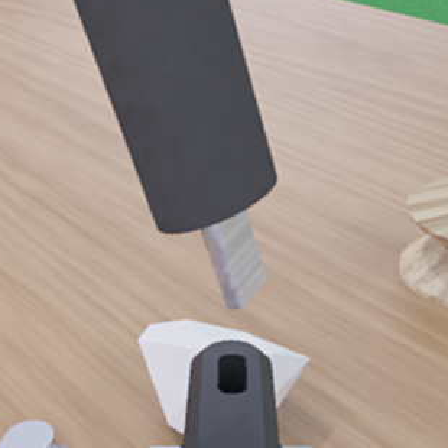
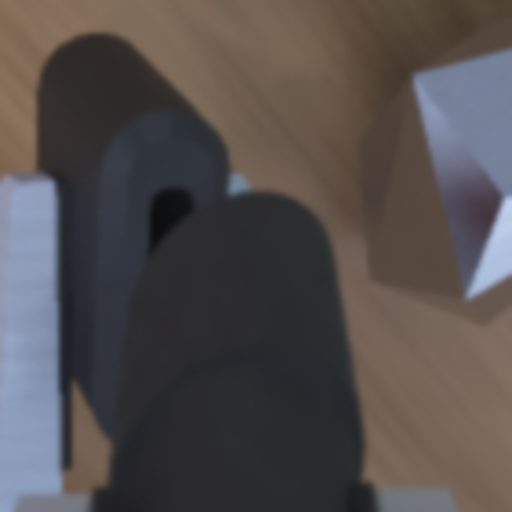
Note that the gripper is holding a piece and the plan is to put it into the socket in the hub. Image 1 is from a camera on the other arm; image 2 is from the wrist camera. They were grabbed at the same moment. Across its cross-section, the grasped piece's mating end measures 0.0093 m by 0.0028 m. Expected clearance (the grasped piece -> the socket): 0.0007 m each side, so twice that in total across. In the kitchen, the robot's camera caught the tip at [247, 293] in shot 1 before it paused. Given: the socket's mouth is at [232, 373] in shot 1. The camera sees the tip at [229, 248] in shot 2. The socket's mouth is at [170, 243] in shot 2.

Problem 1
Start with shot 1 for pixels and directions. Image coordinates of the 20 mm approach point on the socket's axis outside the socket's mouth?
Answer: [232, 235]
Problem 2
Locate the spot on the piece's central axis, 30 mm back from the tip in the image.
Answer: [175, 65]
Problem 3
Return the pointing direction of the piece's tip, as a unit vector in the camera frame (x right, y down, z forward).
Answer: [0.29, 0.83, 0.47]
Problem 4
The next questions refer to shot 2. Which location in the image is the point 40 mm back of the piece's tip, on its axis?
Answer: [233, 463]
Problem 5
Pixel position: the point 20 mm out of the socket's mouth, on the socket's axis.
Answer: [237, 331]
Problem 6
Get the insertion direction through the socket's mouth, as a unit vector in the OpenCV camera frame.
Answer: [-0.29, -0.37, 0.88]
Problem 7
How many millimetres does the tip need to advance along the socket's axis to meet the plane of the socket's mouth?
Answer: 10.5 mm
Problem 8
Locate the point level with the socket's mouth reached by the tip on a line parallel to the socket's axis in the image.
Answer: [194, 206]
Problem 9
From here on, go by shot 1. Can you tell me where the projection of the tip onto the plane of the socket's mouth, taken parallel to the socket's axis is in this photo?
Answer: [246, 360]
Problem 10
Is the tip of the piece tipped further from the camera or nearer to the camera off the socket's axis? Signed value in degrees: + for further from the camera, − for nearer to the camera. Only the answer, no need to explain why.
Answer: 0
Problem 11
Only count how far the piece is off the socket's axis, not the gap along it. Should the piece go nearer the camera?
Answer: Yes
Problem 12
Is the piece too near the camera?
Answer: No
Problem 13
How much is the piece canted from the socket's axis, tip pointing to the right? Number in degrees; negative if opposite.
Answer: +17
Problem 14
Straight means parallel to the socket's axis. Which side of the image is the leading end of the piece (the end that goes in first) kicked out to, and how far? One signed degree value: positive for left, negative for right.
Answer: -17°
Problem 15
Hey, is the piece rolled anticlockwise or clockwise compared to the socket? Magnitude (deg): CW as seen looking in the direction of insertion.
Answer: Clockwise, 26°
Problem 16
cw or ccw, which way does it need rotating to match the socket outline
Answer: ccw
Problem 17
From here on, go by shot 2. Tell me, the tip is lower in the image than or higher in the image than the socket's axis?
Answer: Higher
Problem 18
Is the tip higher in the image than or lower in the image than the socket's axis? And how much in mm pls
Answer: Higher, 3.3 mm
